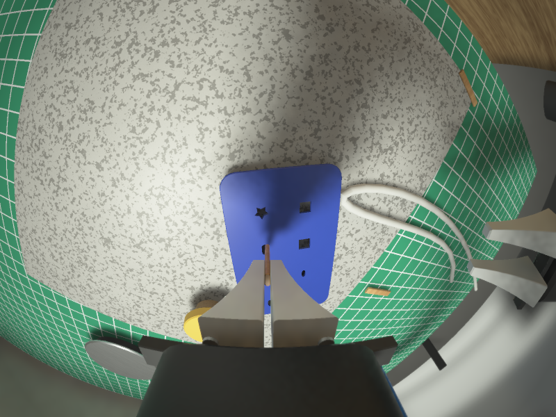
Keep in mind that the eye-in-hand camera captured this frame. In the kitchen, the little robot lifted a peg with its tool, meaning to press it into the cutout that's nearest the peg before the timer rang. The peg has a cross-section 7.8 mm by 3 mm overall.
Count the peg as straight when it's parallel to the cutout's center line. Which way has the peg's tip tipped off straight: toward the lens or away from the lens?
Away from the lens, by 13.4°.
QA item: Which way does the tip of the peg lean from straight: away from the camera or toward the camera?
The tip leans 13.4° away from the camera.
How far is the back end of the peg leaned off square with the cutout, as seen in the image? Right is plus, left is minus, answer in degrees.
-5.9°
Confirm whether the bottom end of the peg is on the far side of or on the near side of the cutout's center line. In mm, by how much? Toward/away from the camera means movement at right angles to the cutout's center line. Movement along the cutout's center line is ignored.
Near side, 3.9 mm
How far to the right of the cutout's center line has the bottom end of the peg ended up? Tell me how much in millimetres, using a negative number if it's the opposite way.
1.8
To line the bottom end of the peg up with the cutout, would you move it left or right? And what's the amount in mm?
Left, 1.8 mm
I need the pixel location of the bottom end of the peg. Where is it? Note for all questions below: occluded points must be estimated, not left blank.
(267, 249)
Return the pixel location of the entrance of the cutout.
(264, 249)
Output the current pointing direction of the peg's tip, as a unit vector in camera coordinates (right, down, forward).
[-0.04, -0.25, 0.97]
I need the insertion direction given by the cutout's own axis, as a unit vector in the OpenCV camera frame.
[-0.19, -0.44, 0.88]
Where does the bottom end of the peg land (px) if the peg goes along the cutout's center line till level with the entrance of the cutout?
(266, 244)
